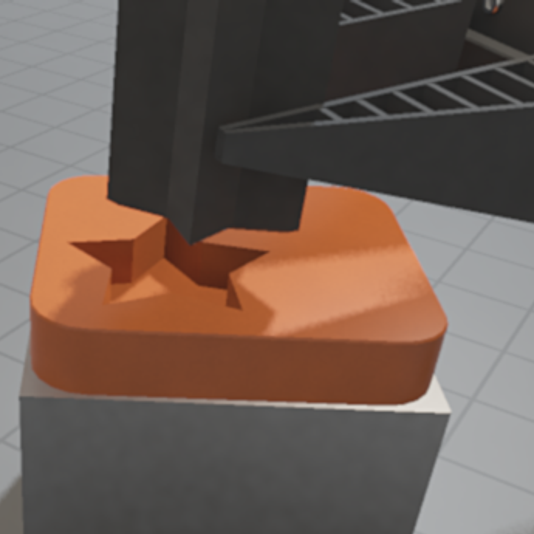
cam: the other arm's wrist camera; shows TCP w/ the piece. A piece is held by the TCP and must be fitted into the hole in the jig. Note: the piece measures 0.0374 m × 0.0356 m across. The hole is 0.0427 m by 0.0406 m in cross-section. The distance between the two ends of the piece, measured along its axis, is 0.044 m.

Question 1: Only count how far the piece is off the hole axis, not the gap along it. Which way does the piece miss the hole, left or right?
right

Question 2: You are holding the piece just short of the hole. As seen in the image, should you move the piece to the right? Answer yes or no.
No

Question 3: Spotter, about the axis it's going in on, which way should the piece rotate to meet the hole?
Clockwise

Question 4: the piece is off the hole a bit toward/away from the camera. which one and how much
away, 2.4 mm

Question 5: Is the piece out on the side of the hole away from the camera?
Yes

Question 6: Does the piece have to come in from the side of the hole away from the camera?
Yes
